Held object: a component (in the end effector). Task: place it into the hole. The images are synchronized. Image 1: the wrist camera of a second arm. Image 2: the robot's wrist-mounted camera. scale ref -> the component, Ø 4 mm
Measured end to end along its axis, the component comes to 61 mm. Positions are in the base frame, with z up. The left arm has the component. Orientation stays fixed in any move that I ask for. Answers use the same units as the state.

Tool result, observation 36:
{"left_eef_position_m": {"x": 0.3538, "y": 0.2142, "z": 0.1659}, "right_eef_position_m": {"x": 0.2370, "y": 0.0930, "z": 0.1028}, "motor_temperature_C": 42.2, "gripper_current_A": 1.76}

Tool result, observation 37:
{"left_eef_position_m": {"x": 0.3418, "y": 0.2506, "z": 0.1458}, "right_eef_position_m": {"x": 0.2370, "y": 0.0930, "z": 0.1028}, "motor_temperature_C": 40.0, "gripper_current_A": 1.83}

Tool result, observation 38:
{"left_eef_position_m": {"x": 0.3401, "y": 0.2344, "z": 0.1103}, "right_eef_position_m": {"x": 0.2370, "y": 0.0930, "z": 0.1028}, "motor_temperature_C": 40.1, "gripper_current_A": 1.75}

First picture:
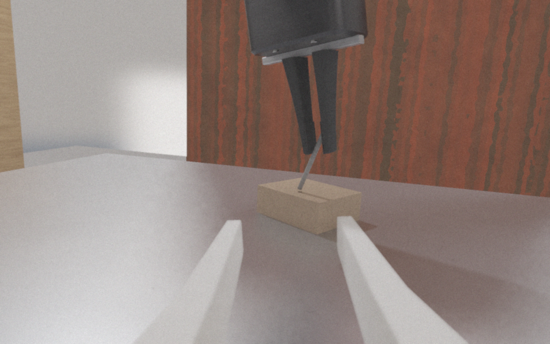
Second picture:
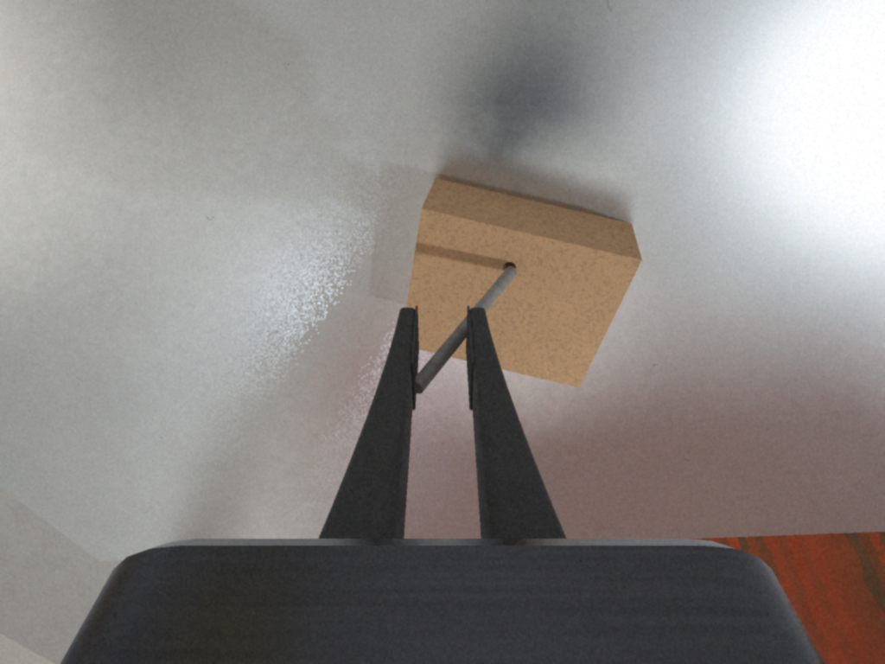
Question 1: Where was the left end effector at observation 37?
{"x": 0.3418, "y": 0.2506, "z": 0.1458}
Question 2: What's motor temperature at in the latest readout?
40.1 C
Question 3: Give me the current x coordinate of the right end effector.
0.2370
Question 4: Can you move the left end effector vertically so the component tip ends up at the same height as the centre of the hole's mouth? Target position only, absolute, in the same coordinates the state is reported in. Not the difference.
{"x": 0.3401, "y": 0.2344, "z": 0.1077}
